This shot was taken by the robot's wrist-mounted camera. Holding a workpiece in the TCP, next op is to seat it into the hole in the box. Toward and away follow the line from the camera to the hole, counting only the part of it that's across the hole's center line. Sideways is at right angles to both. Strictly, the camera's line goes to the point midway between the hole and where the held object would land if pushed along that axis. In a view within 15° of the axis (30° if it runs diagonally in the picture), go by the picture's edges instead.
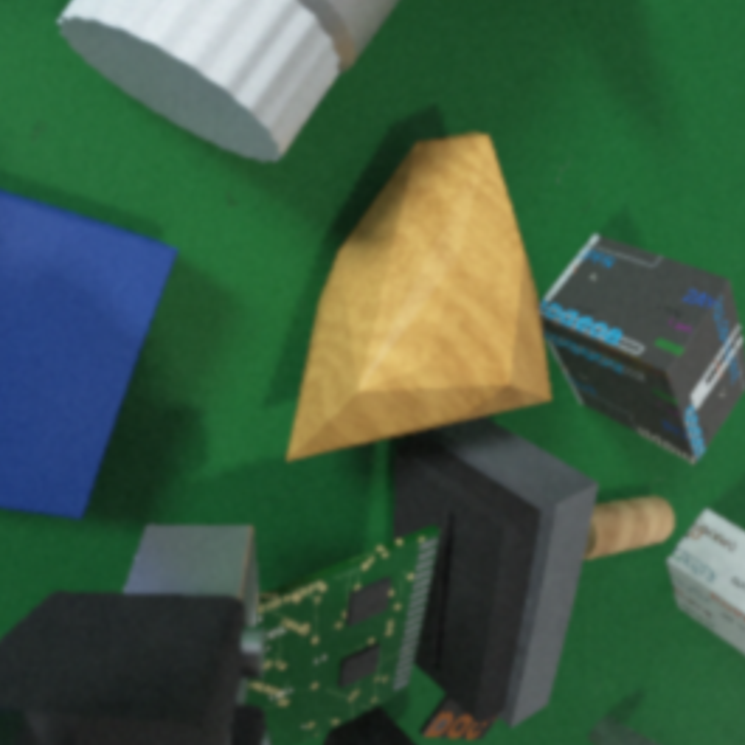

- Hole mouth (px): [442, 597]
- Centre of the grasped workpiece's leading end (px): [420, 614]
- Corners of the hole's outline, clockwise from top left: [446, 511], [453, 516], [438, 669], [432, 663]
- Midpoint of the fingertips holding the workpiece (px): [219, 678]
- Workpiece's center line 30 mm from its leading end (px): [269, 684]
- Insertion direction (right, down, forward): [0.87, -0.31, 0.39]
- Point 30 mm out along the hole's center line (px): [303, 664]
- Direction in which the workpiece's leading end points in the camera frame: [0.85, -0.27, 0.46]
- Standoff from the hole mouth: 10 mm
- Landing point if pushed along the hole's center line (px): [463, 592]
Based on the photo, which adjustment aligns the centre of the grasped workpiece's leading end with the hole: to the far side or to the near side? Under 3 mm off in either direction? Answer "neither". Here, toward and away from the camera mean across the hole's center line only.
Far side
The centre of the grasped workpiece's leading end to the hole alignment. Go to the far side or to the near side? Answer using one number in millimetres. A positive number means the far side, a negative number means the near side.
7
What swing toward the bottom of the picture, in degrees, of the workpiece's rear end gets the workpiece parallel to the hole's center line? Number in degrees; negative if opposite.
0.7
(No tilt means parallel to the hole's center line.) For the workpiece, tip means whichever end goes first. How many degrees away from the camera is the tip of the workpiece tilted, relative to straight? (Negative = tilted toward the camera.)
4.7°
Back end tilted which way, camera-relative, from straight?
Toward the camera.
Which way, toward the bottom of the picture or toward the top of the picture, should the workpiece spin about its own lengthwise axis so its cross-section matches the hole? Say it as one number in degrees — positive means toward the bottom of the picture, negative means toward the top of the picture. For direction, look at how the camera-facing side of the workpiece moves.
-3.2
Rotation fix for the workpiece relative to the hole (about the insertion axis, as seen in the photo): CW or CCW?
CCW
